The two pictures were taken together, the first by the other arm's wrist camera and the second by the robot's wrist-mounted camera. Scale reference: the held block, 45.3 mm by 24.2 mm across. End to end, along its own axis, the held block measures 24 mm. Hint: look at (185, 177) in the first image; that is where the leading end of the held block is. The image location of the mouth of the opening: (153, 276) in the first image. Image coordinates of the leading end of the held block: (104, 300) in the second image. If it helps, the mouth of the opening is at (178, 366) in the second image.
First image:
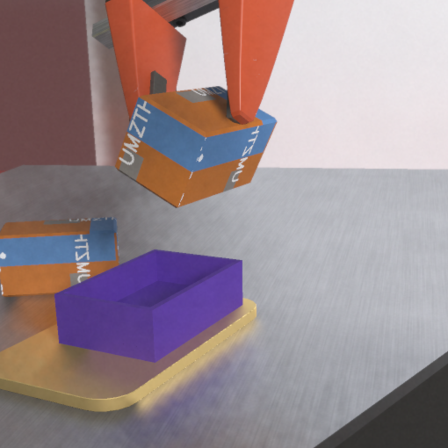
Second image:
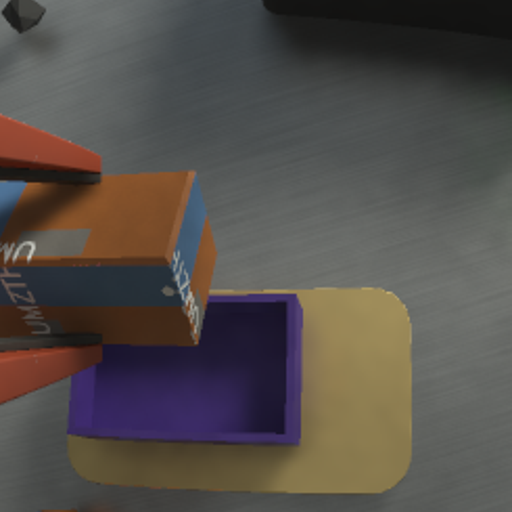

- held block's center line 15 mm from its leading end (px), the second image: (82, 250)
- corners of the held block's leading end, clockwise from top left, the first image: (118, 170), (193, 152), (245, 184), (175, 208)
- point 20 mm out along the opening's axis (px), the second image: (154, 351)

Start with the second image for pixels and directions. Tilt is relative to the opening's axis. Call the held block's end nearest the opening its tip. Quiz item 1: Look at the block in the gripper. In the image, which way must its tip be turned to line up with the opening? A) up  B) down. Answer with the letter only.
A

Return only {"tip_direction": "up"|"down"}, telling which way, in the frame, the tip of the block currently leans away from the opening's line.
{"tip_direction": "down"}
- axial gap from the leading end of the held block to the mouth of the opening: 31 mm

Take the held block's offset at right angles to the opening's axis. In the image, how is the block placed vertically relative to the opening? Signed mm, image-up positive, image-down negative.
+9 mm

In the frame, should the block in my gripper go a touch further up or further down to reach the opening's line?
down
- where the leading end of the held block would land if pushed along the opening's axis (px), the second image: (149, 331)
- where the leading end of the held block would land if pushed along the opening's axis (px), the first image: (188, 272)

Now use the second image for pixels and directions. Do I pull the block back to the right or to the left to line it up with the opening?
right
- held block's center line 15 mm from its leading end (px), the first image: (202, 135)
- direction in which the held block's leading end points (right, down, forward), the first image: [-0.35, 0.79, 0.50]

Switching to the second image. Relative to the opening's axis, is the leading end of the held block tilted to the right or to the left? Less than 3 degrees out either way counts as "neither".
neither
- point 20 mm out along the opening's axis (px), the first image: (150, 215)

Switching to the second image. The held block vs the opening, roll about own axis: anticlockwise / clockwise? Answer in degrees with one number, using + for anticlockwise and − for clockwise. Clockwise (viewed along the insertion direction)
-1

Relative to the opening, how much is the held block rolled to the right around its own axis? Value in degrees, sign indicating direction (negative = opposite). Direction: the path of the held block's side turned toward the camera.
-1

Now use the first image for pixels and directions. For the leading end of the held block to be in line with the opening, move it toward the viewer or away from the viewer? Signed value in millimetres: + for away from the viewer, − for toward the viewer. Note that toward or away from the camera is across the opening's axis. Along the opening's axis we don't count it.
-2

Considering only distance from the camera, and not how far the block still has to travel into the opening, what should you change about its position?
Move it closer to the camera

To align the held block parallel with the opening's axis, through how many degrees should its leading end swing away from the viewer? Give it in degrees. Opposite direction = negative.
-14

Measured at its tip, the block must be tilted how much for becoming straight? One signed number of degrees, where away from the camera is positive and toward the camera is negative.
-14°
